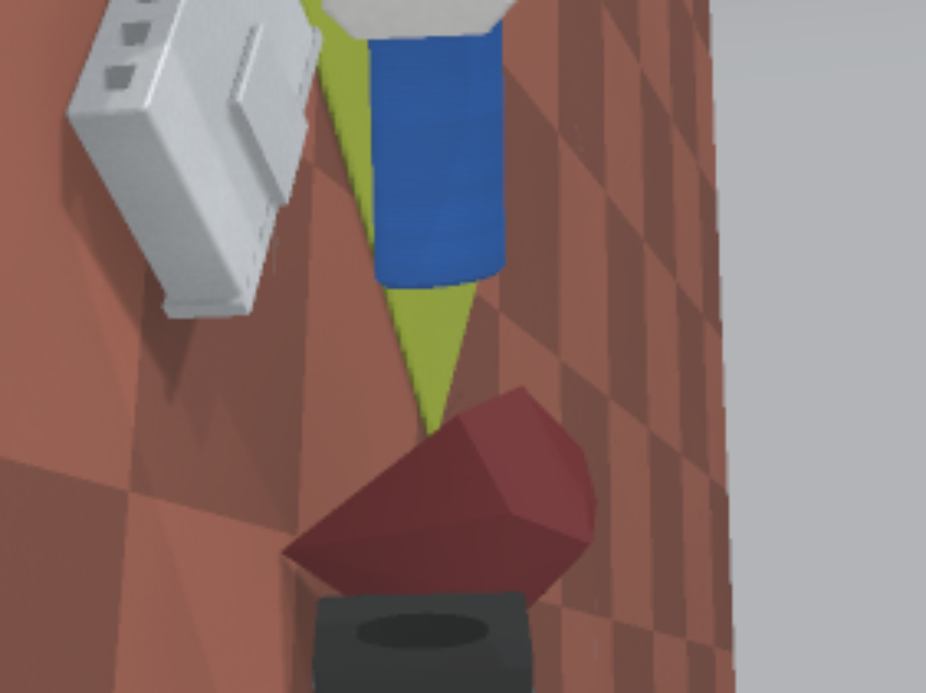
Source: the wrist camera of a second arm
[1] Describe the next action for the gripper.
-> Turn the grasped oval peg 18° clockwise, as seen from its tail end. Shift the grasped oval peg 1.7 mm to the left and 2.5 mm toward the viewer. Then guide it straight in.
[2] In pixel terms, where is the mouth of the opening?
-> (422, 630)
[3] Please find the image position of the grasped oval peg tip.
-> (440, 278)
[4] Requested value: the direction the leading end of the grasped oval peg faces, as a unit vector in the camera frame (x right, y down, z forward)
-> [0.02, 0.98, 0.21]
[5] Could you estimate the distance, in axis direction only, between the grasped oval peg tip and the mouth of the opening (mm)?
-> 23.5 mm
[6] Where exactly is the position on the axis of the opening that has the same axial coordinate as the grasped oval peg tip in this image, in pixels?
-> (414, 292)
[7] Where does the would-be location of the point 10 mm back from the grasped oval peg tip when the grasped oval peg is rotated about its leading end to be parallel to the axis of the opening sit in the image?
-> (437, 128)
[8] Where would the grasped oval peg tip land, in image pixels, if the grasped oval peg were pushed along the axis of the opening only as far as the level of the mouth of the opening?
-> (447, 610)
